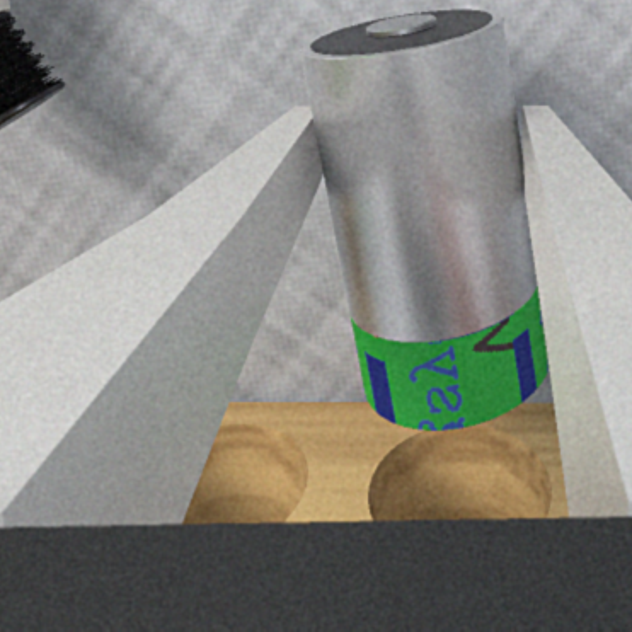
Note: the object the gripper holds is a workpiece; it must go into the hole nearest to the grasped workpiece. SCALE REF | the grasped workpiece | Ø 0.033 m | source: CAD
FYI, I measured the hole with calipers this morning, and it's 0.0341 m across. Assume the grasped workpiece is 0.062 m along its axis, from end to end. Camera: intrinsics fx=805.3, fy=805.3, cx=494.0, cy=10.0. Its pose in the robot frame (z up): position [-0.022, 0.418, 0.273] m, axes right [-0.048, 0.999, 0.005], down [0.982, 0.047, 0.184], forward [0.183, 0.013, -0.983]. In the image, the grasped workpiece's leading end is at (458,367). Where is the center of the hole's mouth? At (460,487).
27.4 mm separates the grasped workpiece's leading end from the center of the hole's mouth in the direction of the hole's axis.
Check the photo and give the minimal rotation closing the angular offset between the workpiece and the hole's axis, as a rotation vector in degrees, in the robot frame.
[0, 1, -8]

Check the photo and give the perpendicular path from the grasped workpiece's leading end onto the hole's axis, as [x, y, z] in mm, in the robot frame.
[0.0, 0.2, -3.8]

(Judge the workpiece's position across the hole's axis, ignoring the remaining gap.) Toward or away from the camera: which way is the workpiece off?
Toward the camera

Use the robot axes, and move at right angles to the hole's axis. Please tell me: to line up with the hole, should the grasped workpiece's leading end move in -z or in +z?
-z

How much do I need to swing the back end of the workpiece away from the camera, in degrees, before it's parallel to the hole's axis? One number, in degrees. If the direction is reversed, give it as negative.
-1

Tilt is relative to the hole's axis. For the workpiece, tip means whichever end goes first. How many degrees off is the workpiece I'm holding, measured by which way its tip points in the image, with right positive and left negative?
8°

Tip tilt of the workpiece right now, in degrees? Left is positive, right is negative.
-8°

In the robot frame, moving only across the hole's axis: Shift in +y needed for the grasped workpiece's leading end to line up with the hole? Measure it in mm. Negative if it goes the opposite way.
0.2

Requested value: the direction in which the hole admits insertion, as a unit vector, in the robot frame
[1.00, 0.04, 0.00]
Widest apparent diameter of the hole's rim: 184 px
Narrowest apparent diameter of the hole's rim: 141 px
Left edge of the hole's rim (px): (368,489)
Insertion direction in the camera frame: [-0.01, 0.98, 0.18]
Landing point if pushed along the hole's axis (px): (458,503)
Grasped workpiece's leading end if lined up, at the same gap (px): (460,354)
